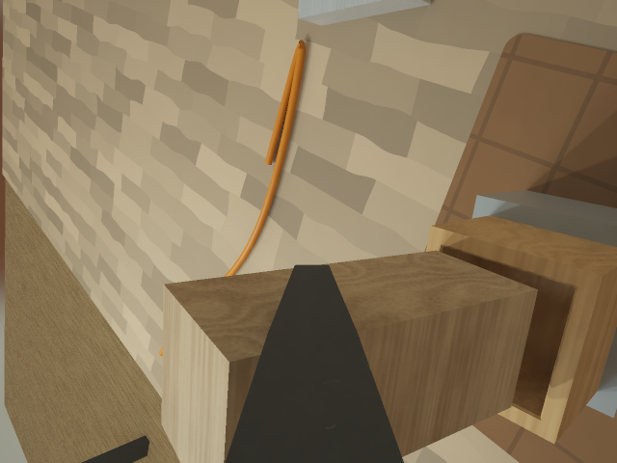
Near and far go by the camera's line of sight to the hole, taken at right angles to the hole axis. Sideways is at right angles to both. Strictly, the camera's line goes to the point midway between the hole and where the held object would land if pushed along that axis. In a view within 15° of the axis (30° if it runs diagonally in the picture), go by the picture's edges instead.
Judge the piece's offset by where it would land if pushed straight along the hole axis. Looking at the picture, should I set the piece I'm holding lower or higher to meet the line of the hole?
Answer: lower

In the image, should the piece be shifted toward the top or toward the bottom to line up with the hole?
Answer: Toward the bottom

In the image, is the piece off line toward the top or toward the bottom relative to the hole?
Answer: Toward the top

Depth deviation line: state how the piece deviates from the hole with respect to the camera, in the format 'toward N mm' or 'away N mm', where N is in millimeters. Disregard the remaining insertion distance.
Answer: away 2 mm

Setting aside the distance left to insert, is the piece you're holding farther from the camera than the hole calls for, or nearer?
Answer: Farther

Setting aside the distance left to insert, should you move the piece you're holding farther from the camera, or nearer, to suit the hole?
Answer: Nearer

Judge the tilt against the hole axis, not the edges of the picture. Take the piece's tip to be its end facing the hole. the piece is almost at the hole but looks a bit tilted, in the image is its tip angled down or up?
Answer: its tip is angled down.

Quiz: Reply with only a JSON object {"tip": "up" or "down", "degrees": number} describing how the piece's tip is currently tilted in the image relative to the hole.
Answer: {"tip": "down", "degrees": 8}

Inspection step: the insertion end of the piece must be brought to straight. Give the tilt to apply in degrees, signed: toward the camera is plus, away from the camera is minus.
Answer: -8°

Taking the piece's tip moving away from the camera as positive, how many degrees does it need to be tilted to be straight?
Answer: 8°
